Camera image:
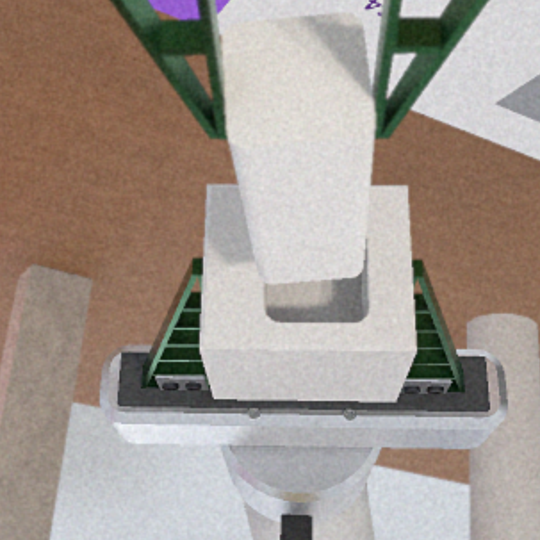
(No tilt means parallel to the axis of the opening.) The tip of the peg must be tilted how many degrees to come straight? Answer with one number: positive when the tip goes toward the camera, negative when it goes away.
+2°

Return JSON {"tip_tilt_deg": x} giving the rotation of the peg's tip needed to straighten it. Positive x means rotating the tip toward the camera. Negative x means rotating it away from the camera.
{"tip_tilt_deg": 2}

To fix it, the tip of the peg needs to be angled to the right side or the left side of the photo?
It needs to be angled to the left side.

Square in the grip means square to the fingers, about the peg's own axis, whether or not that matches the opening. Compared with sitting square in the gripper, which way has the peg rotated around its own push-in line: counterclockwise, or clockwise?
It has rotated counterclockwise, by 5 degrees.

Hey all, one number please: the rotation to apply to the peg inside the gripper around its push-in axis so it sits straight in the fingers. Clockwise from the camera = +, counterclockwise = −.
5°

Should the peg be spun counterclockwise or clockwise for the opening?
Clockwise

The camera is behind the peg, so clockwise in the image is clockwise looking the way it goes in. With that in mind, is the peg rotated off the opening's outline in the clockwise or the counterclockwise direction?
It's rotated off in the counterclockwise direction.

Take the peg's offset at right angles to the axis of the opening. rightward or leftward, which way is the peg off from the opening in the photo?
leftward

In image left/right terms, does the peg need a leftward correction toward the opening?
No

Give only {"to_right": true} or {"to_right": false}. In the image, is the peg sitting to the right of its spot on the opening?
{"to_right": false}
